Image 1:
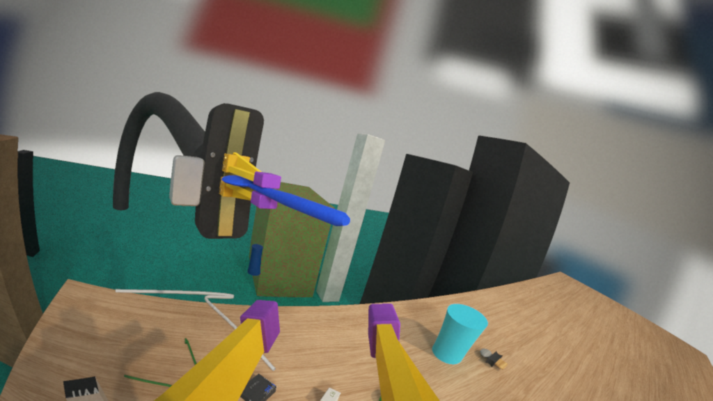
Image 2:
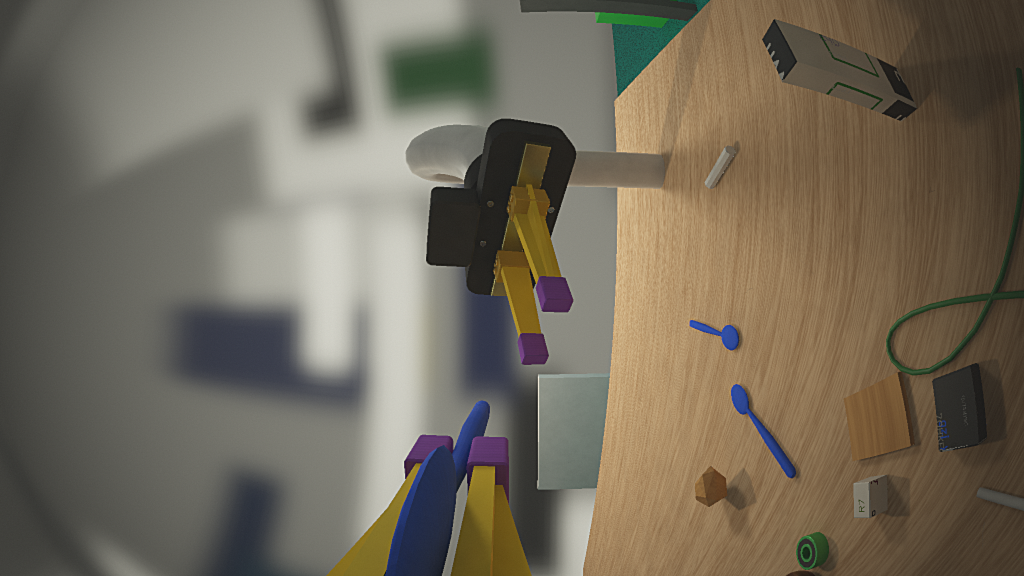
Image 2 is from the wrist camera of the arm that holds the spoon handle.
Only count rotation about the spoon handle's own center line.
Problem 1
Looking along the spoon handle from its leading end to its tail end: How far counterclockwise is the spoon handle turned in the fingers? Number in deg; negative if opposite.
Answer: +6

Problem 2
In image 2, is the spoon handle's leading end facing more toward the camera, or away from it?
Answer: away

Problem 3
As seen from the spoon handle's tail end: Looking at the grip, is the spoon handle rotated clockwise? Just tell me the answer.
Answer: yes
